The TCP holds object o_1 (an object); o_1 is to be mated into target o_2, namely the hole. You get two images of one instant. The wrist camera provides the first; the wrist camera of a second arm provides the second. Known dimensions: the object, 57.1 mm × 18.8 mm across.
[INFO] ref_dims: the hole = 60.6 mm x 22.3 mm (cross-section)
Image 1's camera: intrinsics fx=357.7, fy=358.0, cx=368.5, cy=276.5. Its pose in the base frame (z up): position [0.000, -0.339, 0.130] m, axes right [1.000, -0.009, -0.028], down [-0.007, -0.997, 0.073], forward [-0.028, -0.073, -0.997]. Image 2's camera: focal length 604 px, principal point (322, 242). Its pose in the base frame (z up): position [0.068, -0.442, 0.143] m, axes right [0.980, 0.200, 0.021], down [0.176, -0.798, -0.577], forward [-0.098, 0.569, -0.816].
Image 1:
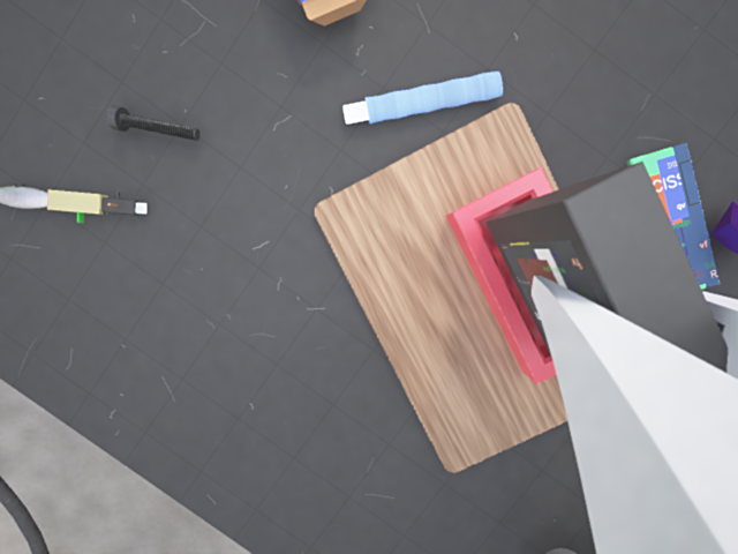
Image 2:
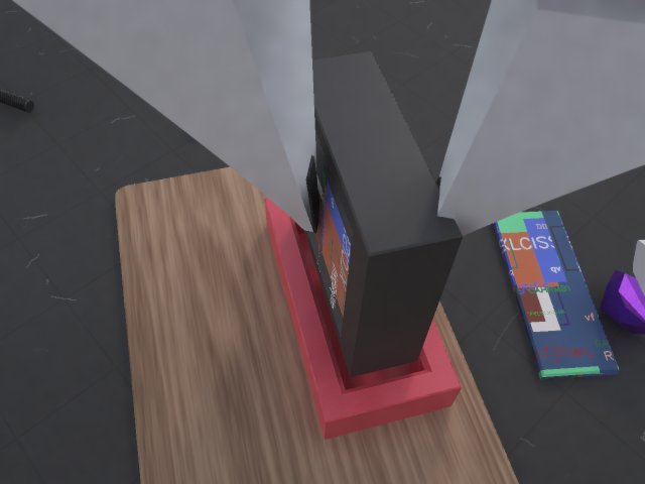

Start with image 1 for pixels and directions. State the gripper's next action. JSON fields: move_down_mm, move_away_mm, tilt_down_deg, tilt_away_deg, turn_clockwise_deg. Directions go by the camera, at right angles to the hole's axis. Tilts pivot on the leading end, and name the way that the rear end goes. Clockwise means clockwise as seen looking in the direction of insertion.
{"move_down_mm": 0.0, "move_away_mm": 0.2, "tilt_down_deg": 0, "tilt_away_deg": 0, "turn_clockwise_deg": 0}
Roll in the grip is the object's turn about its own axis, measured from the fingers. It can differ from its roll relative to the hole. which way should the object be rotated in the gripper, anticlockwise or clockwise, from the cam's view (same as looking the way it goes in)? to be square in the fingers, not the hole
clockwise
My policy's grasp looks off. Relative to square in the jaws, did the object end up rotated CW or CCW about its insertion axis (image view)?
CCW
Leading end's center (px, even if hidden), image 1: (540, 278)
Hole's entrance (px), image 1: (539, 278)
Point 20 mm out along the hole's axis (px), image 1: (566, 282)
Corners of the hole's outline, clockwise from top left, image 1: (478, 220), (532, 193), (599, 334), (546, 359)
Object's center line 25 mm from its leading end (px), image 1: (576, 284)
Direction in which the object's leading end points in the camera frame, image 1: [0.02, -0.07, 1.00]
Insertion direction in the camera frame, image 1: [0.03, -0.07, 1.00]
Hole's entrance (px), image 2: (353, 283)
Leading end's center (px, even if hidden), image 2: (353, 280)
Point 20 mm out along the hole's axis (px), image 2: (357, 243)
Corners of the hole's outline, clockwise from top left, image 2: (292, 211), (359, 197), (425, 368), (345, 388)
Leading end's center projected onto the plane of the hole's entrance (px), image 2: (352, 282)
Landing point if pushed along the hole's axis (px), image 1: (538, 277)
